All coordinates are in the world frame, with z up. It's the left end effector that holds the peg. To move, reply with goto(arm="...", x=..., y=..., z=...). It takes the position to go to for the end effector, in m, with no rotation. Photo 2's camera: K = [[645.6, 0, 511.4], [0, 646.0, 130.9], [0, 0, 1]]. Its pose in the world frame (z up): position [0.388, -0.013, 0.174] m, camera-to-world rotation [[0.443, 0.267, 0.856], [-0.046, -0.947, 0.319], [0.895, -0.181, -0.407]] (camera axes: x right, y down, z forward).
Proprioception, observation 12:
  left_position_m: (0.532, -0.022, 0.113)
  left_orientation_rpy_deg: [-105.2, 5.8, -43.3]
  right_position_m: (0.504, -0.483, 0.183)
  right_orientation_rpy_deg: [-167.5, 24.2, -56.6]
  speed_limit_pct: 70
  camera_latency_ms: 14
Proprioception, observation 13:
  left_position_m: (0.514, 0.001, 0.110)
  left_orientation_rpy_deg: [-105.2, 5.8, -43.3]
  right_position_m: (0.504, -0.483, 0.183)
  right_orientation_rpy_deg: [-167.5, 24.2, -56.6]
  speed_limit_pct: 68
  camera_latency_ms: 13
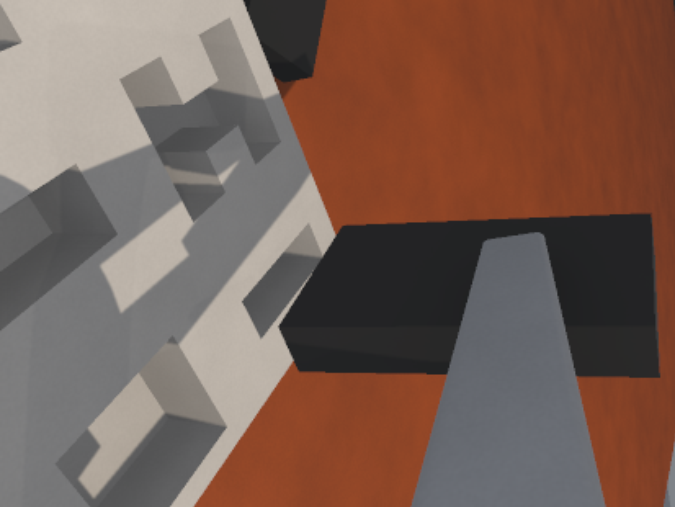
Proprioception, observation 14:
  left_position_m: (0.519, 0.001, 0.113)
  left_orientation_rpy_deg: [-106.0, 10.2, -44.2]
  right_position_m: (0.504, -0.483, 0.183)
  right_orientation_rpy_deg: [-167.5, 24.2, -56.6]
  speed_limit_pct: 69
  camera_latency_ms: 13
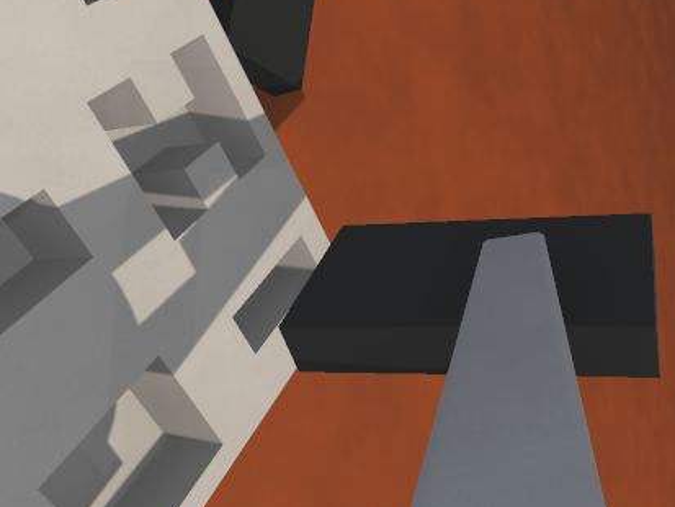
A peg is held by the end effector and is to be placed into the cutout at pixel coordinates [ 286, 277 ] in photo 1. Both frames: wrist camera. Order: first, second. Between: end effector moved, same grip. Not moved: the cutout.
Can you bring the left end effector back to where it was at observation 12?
goto(arm="left", x=0.532, y=-0.022, z=0.113)
